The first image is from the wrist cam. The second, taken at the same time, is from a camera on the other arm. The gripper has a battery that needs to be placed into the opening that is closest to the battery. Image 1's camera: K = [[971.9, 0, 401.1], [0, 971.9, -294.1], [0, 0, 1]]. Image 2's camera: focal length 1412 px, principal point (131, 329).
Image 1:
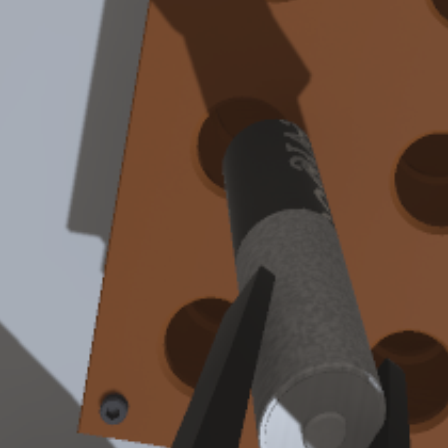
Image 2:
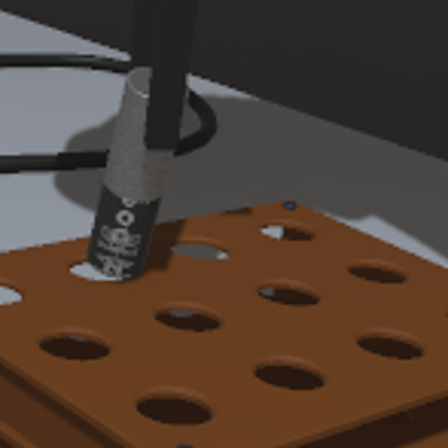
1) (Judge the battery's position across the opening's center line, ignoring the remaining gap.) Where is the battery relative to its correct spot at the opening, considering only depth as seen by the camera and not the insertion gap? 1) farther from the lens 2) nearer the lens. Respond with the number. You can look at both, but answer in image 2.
2
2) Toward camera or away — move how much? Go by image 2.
3 mm away from the camera.
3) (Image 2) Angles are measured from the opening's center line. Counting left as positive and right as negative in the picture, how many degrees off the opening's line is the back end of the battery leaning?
-6.1°
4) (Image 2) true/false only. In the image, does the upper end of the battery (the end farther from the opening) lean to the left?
false
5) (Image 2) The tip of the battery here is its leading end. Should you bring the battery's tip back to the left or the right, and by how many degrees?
The right, 6.1°
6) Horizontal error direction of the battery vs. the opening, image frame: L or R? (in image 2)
R
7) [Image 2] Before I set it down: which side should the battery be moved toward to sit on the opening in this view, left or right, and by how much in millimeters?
Left, 3 millimeters
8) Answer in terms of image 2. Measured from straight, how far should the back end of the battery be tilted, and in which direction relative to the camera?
15.6°, away from the camera
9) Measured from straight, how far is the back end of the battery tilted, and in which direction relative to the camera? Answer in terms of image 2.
15.6°, toward the camera
